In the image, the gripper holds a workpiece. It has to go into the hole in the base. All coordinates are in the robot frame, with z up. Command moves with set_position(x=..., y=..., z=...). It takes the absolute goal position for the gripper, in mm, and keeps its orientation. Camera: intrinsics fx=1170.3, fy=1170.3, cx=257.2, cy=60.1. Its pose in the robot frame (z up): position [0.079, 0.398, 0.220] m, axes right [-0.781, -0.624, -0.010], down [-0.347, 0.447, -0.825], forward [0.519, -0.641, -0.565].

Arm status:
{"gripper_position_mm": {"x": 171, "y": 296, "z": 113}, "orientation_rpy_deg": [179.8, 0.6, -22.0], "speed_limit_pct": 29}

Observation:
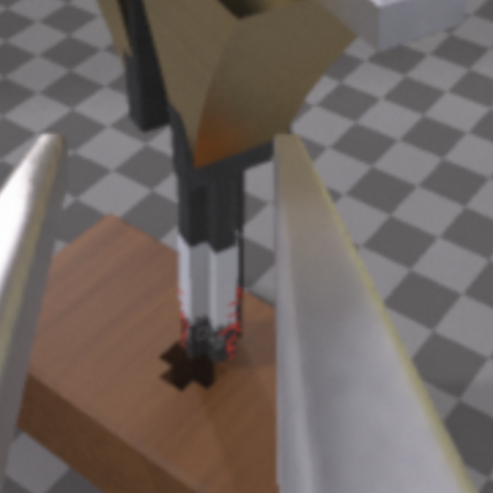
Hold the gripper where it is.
set_position(x=171, y=296, z=113)
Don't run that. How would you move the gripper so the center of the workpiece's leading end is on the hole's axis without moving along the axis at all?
set_position(x=171, y=301, z=113)
